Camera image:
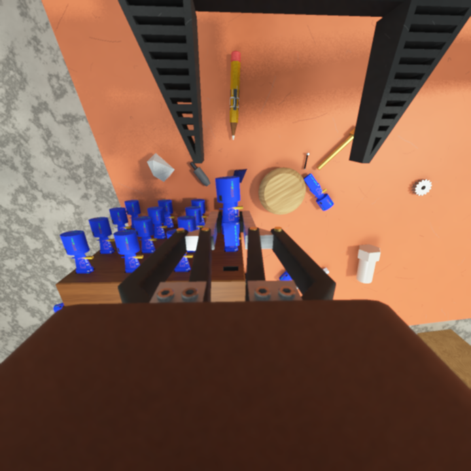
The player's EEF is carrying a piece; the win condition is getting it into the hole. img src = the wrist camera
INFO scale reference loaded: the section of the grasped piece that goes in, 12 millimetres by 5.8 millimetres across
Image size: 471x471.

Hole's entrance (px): (230, 268)
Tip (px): (232, 244)
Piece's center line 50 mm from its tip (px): (227, 186)
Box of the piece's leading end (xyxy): [225, 242, 238, 246]
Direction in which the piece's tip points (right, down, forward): [0.06, 0.91, 0.40]
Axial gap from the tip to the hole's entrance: 27.5 mm
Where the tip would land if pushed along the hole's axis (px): (232, 271)
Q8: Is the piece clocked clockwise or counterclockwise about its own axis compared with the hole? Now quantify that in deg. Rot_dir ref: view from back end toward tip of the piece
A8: Hard to tell from this view: probably between 11° clockwise and 23° counterclockwise. A closer look or another angle would help.
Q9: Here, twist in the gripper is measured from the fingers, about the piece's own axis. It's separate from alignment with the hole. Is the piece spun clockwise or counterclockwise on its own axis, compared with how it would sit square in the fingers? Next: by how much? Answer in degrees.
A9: Unclear from this view: probably between 22° clockwise and 12° counterclockwise. I'd look again from closer, or from another side.
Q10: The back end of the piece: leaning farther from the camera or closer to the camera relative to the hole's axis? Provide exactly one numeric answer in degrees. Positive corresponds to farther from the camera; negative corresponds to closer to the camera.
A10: 0
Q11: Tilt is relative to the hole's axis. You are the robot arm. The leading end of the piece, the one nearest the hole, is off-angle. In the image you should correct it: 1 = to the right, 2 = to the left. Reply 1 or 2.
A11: 2
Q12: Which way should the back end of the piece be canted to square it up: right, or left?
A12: It should be canted right.
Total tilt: 3°
